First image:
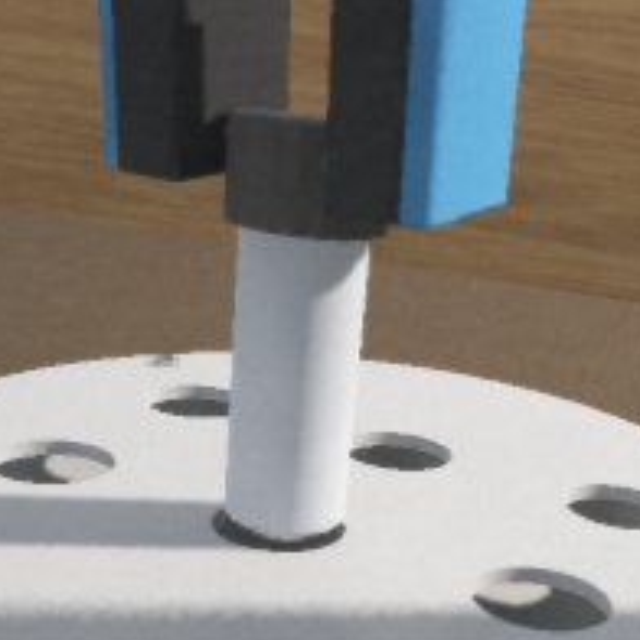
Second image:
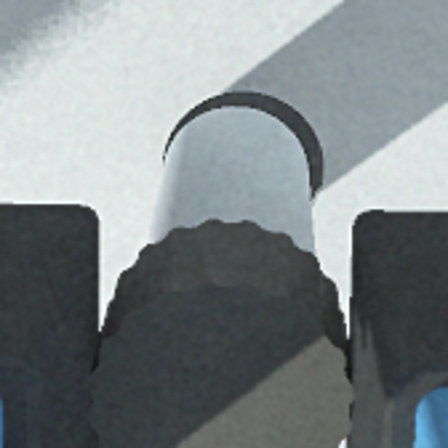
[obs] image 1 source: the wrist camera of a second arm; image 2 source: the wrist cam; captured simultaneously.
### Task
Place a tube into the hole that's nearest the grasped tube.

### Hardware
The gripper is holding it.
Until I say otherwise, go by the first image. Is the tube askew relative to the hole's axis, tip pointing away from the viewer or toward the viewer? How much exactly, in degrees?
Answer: 1° toward
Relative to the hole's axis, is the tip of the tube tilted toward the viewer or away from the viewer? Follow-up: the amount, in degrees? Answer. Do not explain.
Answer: 1° toward
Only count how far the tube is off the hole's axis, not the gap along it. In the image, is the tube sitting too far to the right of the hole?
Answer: Yes
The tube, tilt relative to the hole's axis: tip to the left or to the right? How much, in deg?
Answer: 1° left
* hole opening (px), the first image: (278, 524)
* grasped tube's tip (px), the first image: (284, 515)
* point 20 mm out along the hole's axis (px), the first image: (286, 401)
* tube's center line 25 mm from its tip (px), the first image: (295, 357)
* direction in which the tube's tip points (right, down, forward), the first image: [-0.12, 0.92, 0.38]
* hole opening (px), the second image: (243, 168)
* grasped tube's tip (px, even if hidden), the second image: (236, 173)
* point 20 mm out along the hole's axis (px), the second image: (240, 224)
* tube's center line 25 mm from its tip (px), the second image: (230, 251)
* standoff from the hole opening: 1.8 mm
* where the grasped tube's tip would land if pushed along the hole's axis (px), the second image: (236, 168)
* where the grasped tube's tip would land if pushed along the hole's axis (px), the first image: (283, 526)
